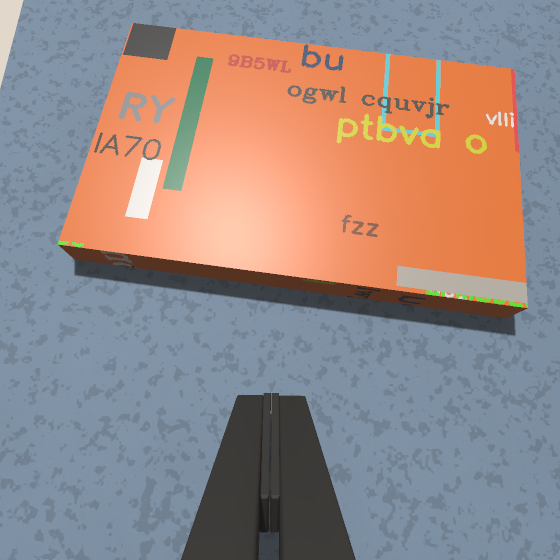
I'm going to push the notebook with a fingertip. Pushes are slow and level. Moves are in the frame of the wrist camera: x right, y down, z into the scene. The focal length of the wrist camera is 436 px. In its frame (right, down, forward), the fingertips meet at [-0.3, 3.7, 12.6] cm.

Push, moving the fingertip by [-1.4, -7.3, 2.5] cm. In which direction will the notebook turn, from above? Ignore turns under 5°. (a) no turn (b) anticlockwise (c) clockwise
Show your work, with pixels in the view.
The push goes from [271, 408] to [231, 177].
In the view, it goes mostly up.
The center of mass is at [305, 159].
The push's line passes left of the center of mass.
Pushing up, left of the center of mass, turns it clockwise.
Answer: c
